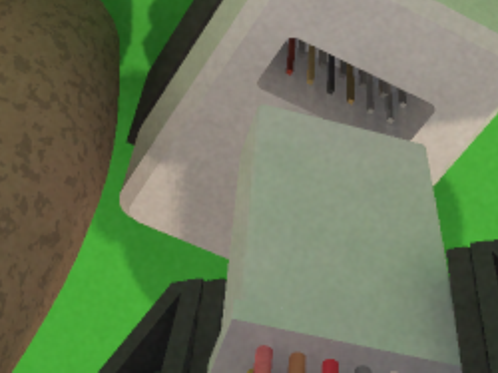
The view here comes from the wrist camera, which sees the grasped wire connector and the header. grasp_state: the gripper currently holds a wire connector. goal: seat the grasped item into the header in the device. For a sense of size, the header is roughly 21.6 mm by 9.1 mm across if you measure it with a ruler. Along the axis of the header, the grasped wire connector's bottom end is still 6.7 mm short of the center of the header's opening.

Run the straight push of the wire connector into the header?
No. Tilt the wire connector's rear end 2° to the far side, pivoting on its leading end. Twist it 12° clockwise, as seen from its rear end. Move the wire connector 1.7 mm right and 2.5 mm to the near side. Then slide it straight in.
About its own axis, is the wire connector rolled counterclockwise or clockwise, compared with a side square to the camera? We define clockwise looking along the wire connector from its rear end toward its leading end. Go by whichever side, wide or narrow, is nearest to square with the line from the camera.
Clockwise
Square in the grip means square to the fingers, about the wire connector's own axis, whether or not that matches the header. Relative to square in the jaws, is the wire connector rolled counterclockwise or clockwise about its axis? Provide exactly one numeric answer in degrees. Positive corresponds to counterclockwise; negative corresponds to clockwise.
-29
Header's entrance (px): (347, 96)
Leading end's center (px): (333, 150)
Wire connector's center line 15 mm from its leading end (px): (336, 249)
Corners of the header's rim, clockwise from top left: (290, 34), (438, 107), (399, 154), (253, 85)
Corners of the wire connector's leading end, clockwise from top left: (259, 101), (427, 143), (403, 195), (238, 156)
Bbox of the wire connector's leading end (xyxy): [238, 101, 427, 195]
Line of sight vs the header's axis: 40°
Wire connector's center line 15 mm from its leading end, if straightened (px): (332, 252)
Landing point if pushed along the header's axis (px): (333, 112)
